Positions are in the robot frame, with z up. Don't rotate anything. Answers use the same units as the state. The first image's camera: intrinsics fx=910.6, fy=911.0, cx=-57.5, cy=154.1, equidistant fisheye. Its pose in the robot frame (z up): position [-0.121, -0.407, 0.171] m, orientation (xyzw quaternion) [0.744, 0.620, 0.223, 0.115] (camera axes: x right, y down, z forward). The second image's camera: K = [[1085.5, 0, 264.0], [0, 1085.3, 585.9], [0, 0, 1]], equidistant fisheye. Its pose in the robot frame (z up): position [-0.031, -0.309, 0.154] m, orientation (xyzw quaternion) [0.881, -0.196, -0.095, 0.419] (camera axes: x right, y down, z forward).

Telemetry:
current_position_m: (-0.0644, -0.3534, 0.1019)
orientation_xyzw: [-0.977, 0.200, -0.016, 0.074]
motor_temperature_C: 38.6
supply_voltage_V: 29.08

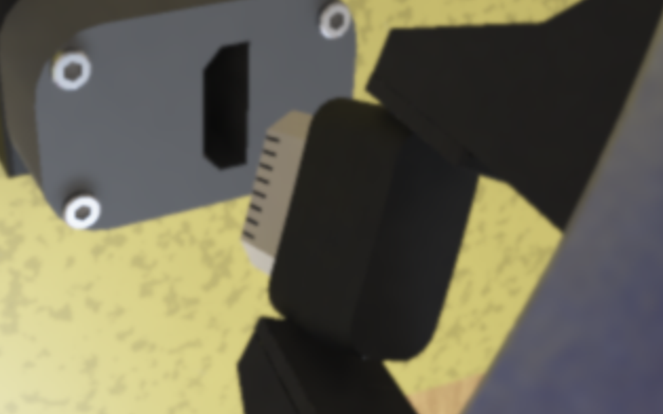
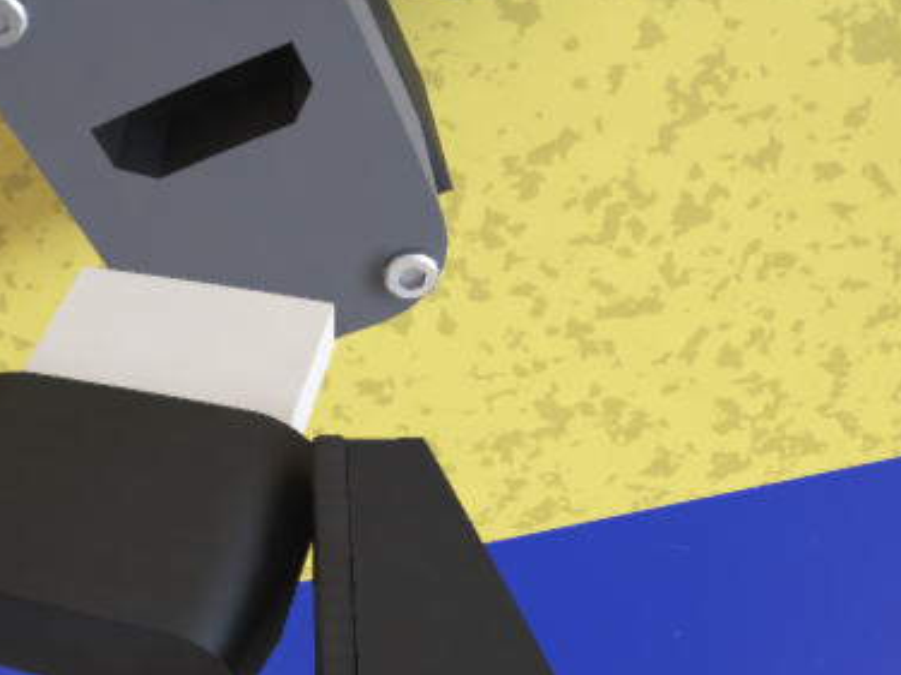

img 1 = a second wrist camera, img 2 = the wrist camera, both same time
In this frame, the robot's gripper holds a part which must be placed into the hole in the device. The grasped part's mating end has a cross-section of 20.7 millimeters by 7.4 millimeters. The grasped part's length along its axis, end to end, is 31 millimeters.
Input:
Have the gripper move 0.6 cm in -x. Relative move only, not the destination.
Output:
(-0.0060, 0.0000, 0.0000)
